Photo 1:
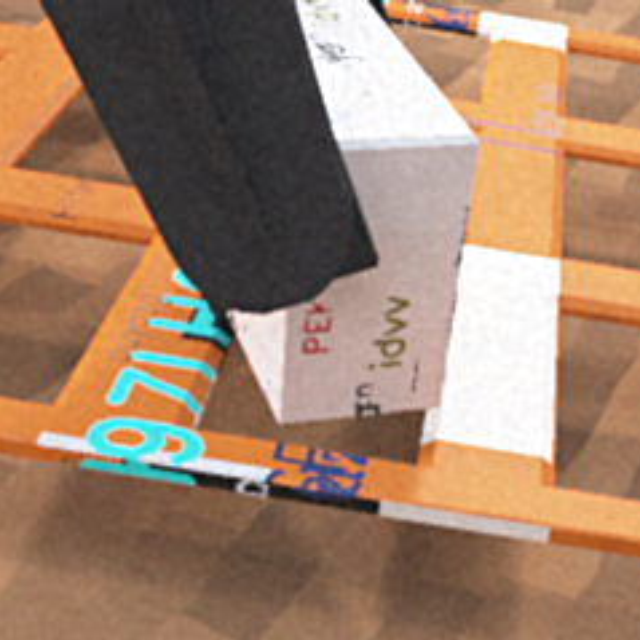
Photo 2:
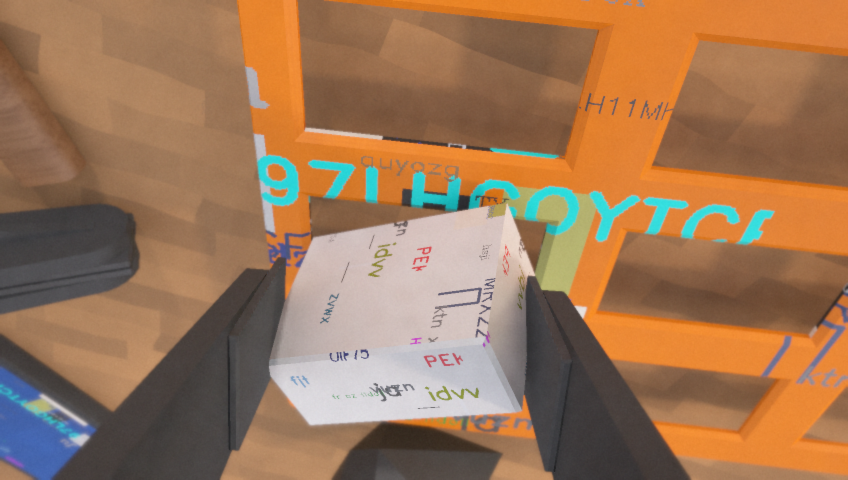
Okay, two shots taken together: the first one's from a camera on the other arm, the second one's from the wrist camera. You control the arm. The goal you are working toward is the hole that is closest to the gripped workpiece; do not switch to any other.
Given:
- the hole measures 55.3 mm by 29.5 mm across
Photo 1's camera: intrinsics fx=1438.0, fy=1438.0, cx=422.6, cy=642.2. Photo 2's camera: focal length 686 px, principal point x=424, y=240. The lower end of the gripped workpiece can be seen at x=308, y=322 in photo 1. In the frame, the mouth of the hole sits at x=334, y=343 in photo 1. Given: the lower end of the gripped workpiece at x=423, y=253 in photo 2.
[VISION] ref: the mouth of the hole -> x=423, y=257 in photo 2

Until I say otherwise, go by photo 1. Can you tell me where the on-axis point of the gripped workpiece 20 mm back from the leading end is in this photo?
x=317, y=191
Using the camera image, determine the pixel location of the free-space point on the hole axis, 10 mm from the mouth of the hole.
x=341, y=278
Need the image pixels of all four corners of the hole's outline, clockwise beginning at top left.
x=266, y=250, x=449, y=280, x=418, y=457, x=191, y=420
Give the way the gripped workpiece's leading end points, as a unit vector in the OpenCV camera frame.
[-0.12, 0.72, 0.69]
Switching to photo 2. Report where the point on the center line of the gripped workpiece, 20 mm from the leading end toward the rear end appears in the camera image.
x=406, y=317
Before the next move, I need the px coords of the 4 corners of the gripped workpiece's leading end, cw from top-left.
x=319, y=237, x=504, y=203, x=530, y=270, x=355, y=295
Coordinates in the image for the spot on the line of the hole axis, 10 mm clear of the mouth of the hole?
x=419, y=288
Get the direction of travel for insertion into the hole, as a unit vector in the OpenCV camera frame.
[0.09, -0.69, 0.72]
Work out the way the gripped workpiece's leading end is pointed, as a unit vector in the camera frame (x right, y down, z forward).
[0.18, -0.67, 0.72]
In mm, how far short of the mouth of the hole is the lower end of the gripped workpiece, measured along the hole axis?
2.6 mm
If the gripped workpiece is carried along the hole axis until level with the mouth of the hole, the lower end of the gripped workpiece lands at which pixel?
x=424, y=246
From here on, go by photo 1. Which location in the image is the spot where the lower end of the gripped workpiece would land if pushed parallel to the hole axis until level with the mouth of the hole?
x=306, y=338
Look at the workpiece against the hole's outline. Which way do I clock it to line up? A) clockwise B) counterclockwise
A
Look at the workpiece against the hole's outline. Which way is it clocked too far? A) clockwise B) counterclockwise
B
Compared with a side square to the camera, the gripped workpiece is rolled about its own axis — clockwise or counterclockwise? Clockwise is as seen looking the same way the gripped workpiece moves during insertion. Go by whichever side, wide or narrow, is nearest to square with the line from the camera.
Counterclockwise
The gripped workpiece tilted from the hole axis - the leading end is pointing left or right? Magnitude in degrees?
1° right
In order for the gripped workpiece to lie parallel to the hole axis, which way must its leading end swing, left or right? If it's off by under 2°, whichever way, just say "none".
none
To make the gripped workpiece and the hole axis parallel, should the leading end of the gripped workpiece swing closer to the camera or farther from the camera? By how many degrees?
5° closer
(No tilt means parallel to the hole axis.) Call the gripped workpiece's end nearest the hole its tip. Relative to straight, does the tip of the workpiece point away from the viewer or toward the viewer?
away
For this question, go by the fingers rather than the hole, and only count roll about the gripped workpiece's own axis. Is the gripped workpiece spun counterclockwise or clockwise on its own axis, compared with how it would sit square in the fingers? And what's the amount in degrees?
26° counterclockwise
